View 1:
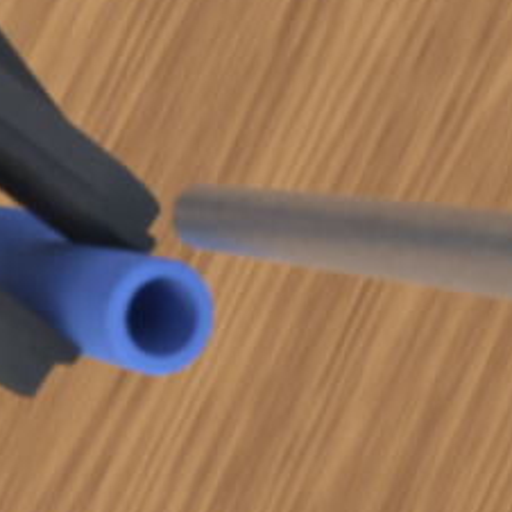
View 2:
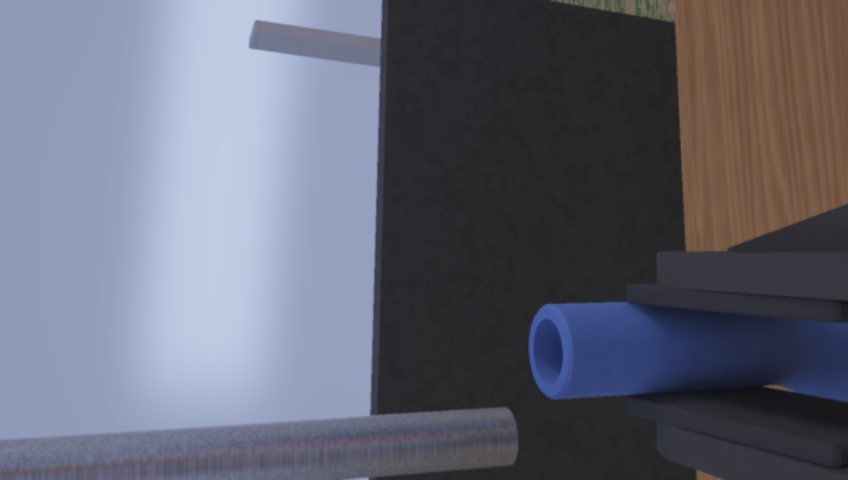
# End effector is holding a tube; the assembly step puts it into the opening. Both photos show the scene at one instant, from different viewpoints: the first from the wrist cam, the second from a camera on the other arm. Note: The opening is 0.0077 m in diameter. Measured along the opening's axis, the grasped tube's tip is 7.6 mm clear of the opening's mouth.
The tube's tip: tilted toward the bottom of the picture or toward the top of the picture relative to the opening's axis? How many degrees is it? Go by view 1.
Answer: 0°
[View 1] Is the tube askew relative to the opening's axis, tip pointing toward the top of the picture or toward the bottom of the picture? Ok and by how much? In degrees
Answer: 0°
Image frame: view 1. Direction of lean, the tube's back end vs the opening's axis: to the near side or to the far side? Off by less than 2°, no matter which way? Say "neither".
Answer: neither
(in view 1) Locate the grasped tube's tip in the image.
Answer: (202, 215)
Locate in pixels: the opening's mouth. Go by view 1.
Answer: (162, 317)
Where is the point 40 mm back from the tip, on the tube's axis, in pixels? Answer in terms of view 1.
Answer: (444, 246)
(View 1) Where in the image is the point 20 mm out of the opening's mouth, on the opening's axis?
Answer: (258, 338)
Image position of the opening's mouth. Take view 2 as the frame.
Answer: (547, 351)
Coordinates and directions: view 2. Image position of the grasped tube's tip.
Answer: (506, 436)
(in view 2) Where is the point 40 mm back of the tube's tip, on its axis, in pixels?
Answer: (112, 465)
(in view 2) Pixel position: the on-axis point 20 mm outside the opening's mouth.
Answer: (381, 358)
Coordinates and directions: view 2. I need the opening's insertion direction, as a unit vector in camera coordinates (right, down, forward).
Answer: [0.95, 0.00, 0.31]
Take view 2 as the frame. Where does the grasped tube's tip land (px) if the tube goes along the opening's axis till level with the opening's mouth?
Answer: (570, 431)
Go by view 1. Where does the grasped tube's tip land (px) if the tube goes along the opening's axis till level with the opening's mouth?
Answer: (167, 212)
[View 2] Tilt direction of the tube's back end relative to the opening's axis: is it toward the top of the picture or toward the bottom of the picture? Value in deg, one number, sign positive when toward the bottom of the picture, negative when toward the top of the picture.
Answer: 0
